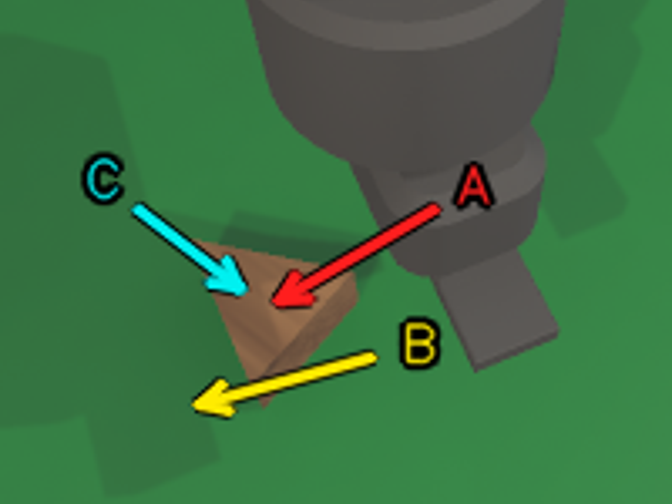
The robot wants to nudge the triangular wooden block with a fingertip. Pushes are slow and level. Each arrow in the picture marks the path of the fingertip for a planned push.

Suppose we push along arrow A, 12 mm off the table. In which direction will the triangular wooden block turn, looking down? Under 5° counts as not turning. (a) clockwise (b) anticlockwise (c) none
a
